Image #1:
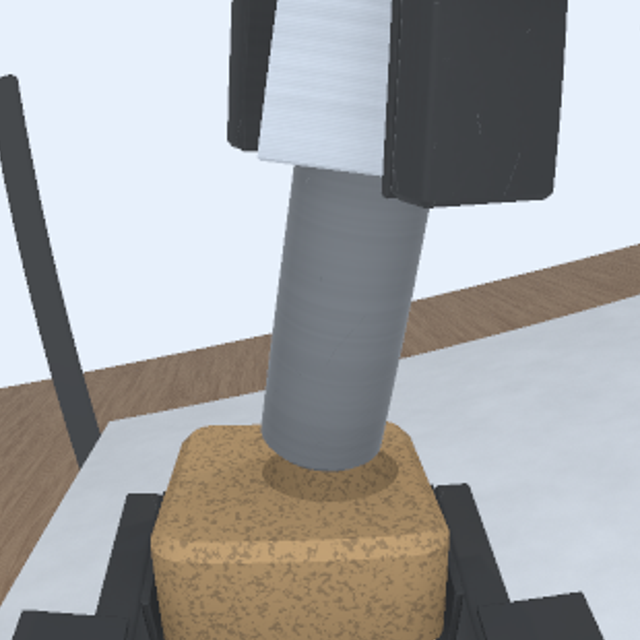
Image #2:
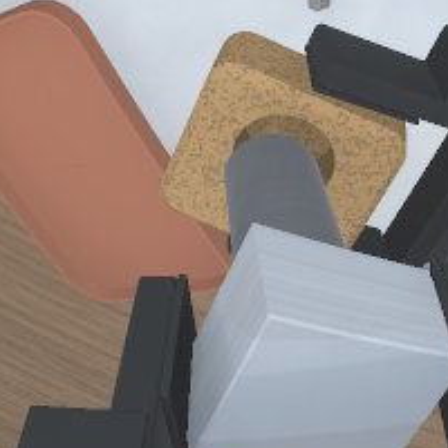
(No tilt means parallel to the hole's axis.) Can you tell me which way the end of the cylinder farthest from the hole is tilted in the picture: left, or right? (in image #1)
Right
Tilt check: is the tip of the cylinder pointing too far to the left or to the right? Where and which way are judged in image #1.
left
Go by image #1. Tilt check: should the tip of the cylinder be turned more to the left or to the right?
right
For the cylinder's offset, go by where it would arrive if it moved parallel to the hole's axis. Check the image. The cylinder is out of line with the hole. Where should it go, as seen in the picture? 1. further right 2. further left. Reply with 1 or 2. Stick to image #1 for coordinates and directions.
1
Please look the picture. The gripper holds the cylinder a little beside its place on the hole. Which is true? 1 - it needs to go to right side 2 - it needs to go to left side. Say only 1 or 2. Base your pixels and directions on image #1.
1
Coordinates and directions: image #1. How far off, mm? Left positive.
1.7 mm
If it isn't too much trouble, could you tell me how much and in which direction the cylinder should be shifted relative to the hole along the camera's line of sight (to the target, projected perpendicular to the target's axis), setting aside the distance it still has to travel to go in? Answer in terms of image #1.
1.9 mm toward the camera
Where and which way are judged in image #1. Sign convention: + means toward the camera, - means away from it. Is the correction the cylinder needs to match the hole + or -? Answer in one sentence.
The correction is +.
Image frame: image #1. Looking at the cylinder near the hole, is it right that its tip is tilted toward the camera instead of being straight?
No
